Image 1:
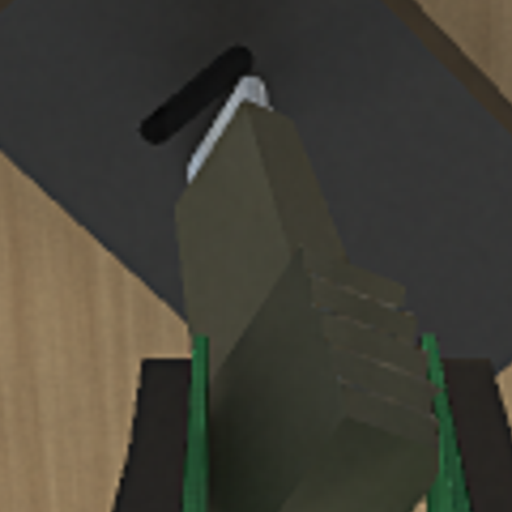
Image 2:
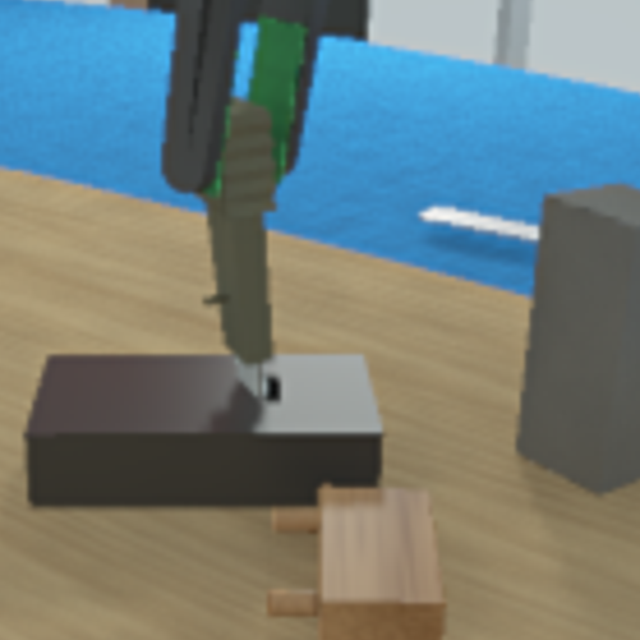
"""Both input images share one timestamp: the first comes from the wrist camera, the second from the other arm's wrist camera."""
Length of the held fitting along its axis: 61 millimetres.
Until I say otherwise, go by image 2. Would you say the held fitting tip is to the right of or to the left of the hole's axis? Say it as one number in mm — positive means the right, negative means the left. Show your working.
Leading end at (252, 384), hole at (272, 388)
Gap along the axis ≈ 1.0 mm
Pushed straight in, it lands at (251, 388)
Its miss has a component of 20.4 px to the left
Scale that way ≈ 4.67 px/mm
Offset = 20.4 / 4.67 = 4.4 mm
So: -4.4
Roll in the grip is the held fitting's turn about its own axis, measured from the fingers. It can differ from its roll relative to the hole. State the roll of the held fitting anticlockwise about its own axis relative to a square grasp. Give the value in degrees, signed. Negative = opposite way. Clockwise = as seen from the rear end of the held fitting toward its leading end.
-30
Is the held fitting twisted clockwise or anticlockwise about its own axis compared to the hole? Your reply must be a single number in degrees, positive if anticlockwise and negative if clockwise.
+19
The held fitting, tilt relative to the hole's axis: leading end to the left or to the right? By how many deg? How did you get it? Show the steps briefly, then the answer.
Leading end at (252, 384)
50 mm back along its center line: (229, 156)
If it were straight, that would be at (258, 155)
The difference has a component of 28.8 px to the left
At about 4.99 px/mm, that's 28.8 / 4.99 = 5.8 mm
Its rear end leans asin(5.8 / 50) = 7° that way, so its leading end points to the right
So: Right, 7°
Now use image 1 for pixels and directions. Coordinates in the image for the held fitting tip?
(224, 126)
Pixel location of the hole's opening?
(196, 95)
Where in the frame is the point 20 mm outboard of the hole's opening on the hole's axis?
(203, 185)
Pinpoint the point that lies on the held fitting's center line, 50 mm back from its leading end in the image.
(301, 446)
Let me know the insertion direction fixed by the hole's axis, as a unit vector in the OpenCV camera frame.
[-0.07, -0.31, 0.95]
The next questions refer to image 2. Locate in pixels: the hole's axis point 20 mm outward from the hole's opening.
(274, 300)
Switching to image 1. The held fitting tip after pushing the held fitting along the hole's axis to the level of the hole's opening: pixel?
(223, 122)
